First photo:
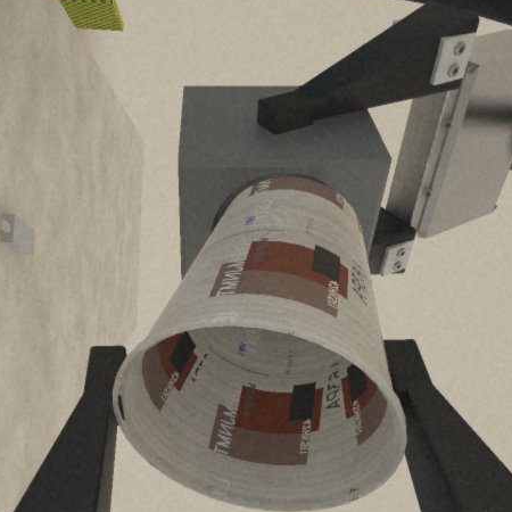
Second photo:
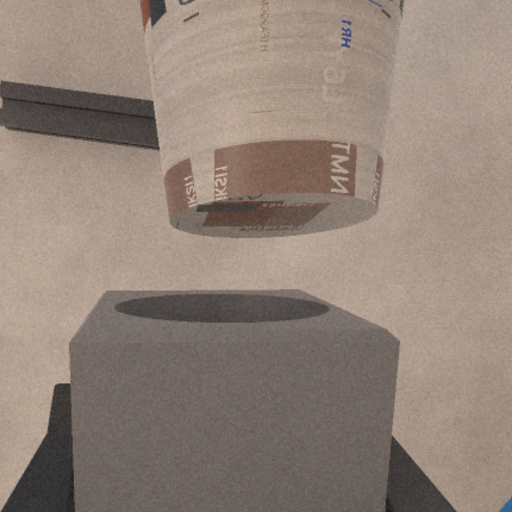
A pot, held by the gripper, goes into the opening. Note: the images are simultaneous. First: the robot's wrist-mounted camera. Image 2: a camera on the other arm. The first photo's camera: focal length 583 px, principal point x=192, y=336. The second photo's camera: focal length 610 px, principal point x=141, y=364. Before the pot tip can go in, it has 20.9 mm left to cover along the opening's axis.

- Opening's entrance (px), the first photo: x=279, y=235
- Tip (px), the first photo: x=289, y=241
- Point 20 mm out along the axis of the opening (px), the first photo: x=284, y=267
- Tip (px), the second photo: x=270, y=219
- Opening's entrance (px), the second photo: x=219, y=305
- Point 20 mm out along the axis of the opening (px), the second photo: x=221, y=223
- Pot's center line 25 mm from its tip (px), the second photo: x=269, y=114
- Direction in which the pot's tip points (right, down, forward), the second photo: [0.01, 1.00, 0.02]
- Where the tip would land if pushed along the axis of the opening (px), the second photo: x=266, y=305
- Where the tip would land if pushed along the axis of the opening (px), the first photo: x=283, y=209
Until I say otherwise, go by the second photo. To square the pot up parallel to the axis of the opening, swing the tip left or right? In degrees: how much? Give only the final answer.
2.2 degrees left
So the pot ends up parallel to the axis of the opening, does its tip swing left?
Yes
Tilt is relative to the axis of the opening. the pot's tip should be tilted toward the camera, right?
no
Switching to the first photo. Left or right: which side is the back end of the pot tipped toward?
Left
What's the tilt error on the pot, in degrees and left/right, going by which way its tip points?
11.8° right
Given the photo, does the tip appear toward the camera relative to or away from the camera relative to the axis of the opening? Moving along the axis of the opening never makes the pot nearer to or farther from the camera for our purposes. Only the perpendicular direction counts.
Toward
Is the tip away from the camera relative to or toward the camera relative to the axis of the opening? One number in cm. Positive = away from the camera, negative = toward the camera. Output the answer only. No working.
-1.12
